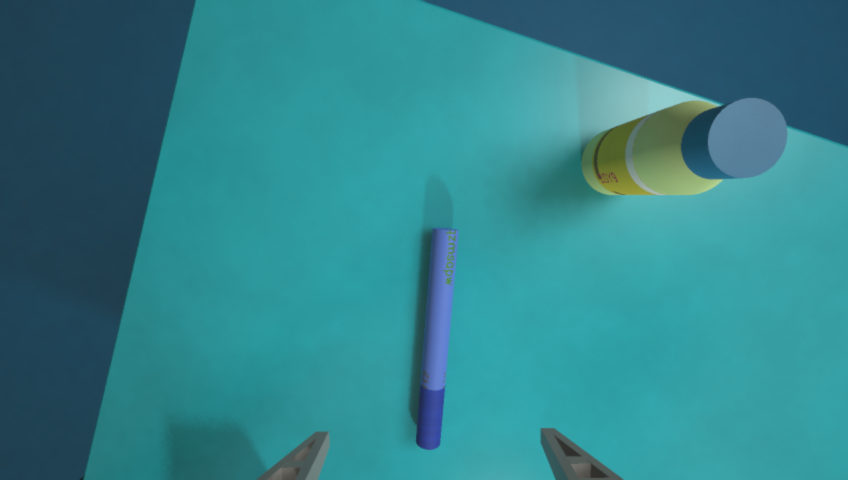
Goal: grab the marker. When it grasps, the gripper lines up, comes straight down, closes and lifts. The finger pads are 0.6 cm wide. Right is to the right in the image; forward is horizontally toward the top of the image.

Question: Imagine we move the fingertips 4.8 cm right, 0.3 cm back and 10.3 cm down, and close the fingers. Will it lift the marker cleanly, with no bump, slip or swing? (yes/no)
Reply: no

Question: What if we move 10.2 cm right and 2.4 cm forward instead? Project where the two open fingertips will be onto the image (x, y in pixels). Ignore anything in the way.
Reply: (616, 377) and (837, 373)

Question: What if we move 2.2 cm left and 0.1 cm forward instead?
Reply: (269, 435) and (480, 432)

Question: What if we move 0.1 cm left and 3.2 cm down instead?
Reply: (345, 392) and (516, 389)

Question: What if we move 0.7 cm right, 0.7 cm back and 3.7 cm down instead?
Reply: (365, 401) and (531, 398)

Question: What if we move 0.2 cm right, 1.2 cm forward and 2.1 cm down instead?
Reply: (345, 379) and (530, 376)

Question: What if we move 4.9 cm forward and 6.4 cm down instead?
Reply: (359, 269) and (507, 266)

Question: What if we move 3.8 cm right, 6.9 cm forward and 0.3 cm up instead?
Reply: (435, 251) and (668, 246)

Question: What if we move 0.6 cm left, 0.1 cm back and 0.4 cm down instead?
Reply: (316, 434) and (521, 431)
